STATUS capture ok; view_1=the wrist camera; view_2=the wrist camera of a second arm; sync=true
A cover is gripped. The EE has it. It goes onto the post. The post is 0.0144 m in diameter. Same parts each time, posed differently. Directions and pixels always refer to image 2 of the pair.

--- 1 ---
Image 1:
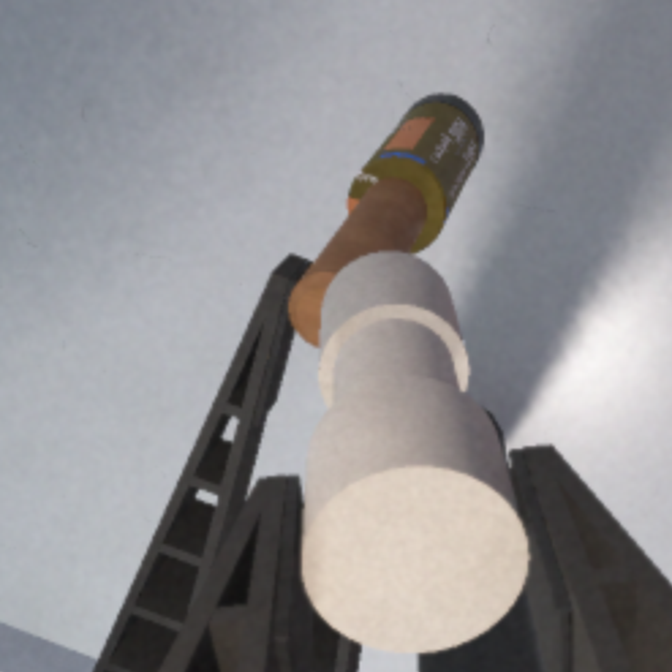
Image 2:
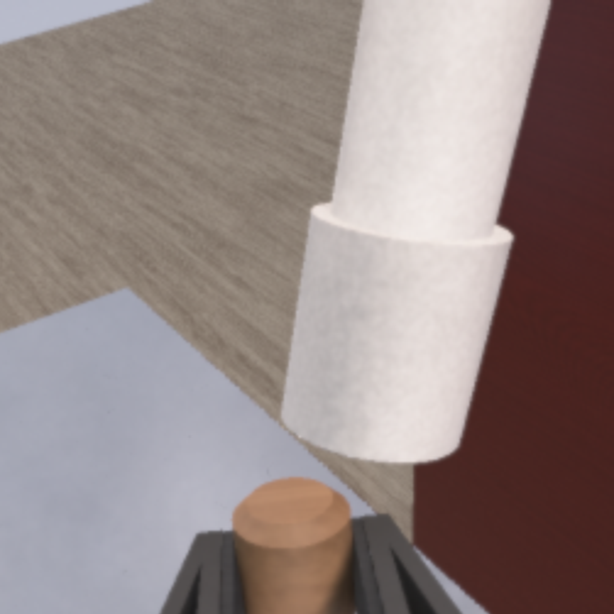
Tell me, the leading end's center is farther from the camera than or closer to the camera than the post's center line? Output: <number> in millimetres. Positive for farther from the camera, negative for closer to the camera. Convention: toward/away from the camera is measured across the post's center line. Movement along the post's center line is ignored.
6.9

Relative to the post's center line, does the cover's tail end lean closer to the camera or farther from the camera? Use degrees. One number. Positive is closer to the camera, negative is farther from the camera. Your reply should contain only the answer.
-6

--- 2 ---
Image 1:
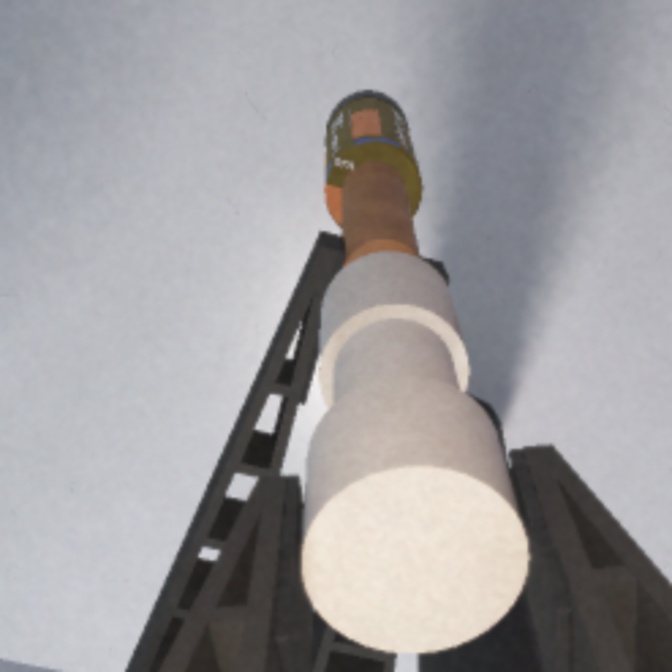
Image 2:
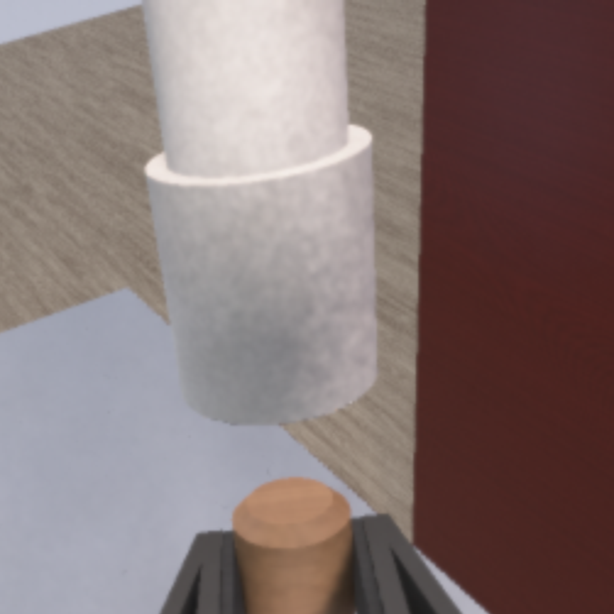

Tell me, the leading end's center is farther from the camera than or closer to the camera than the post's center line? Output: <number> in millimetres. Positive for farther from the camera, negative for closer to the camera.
0.0

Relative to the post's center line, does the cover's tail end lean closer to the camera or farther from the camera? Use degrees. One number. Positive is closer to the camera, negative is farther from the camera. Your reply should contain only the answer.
0

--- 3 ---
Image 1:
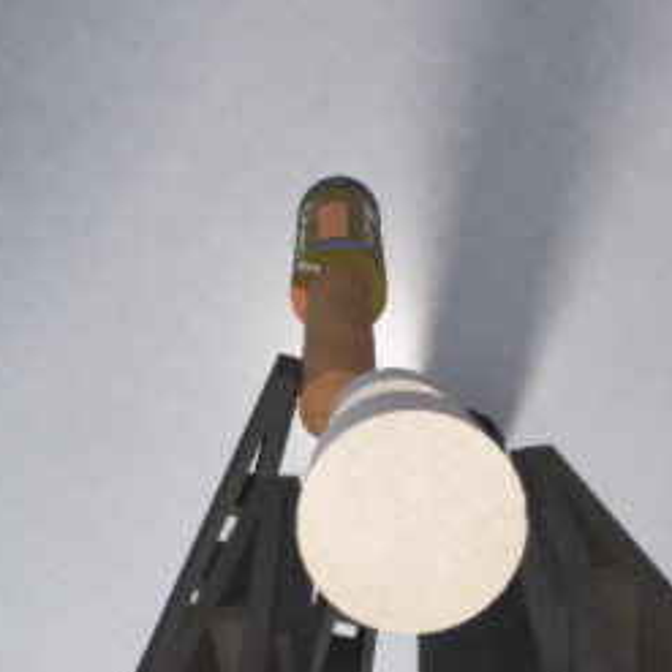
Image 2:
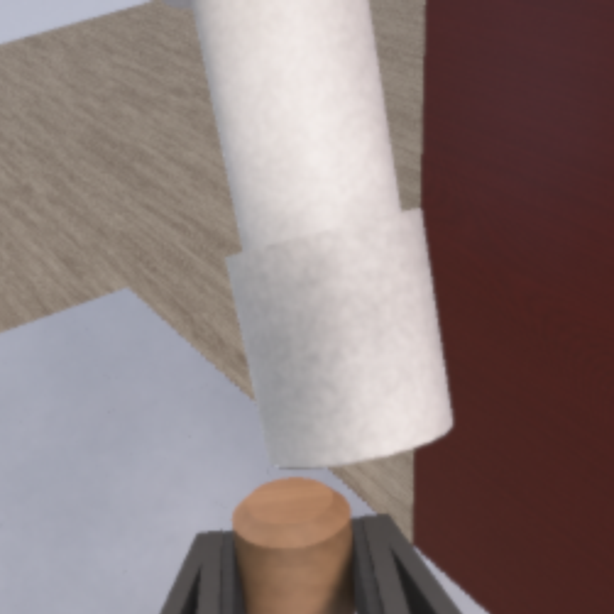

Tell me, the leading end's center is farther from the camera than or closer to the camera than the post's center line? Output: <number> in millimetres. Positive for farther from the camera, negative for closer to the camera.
2.3

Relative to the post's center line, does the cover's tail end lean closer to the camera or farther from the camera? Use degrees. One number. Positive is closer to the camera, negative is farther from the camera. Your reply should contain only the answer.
-18

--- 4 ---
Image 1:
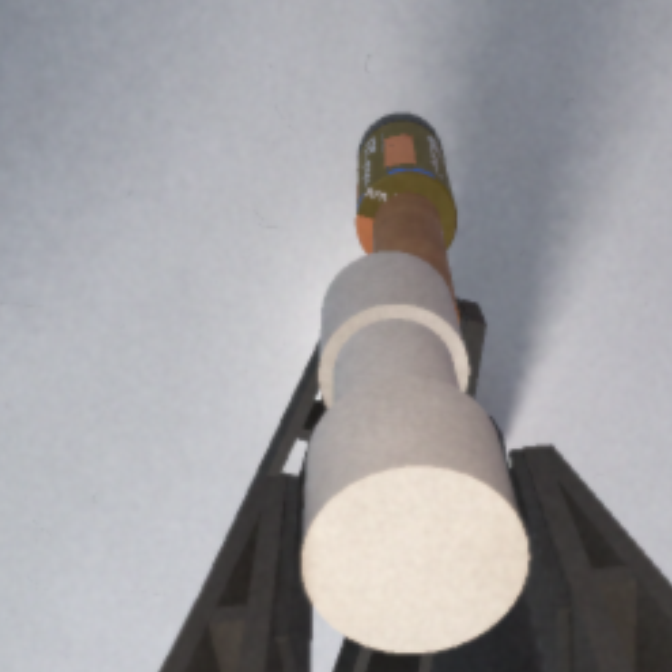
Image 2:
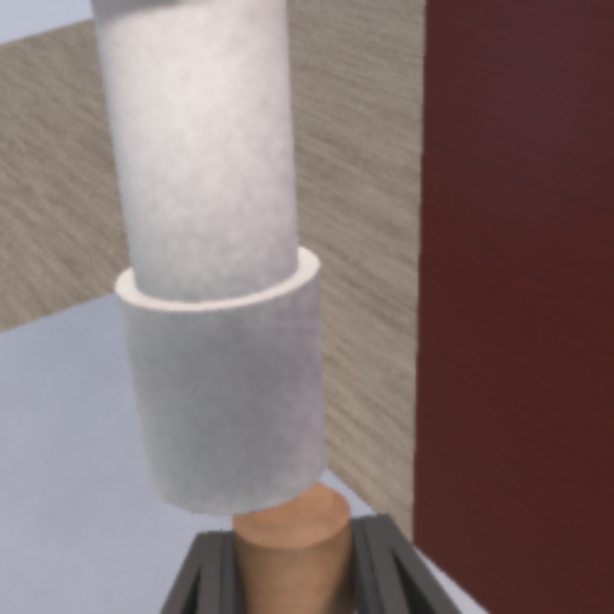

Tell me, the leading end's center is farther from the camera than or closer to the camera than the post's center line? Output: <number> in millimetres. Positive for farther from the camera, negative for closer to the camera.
2.5

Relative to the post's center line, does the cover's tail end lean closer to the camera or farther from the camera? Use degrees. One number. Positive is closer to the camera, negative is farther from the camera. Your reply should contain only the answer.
-1

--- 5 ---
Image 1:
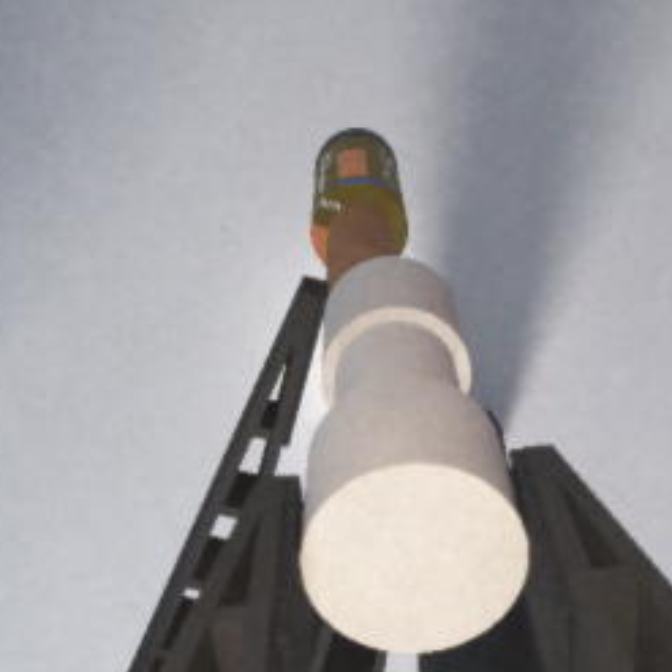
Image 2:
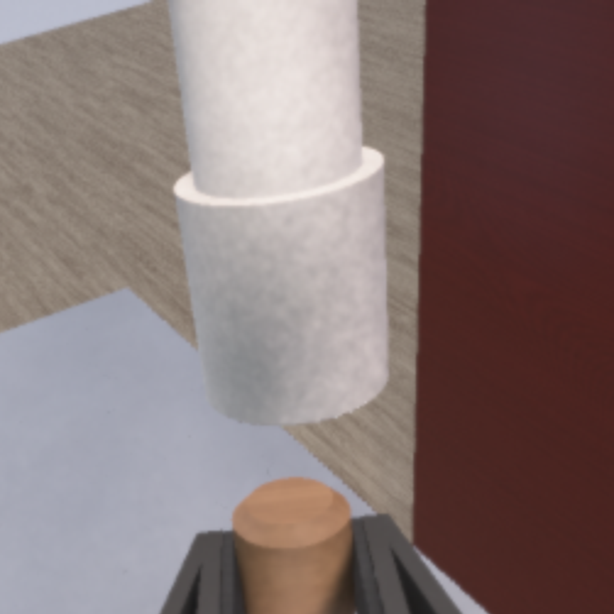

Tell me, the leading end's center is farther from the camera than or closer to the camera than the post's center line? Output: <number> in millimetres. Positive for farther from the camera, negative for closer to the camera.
6.8

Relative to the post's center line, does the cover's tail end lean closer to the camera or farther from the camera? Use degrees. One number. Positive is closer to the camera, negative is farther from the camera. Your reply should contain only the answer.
0

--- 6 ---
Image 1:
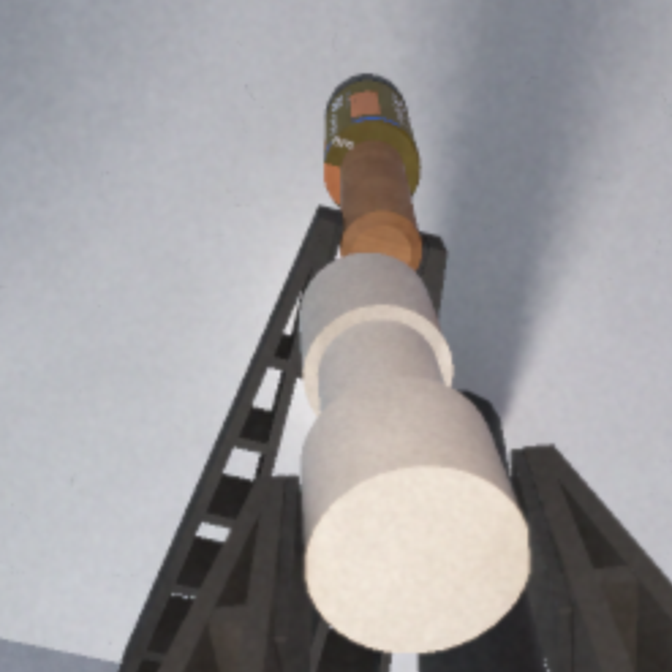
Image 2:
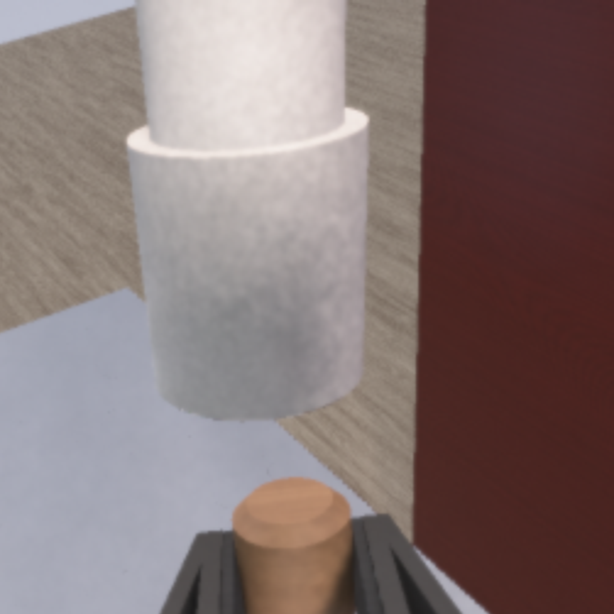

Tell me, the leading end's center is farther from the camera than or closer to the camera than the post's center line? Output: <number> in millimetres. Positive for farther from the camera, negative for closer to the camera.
-4.9

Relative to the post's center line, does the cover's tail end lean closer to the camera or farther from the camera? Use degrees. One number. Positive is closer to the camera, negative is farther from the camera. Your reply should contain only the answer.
-1
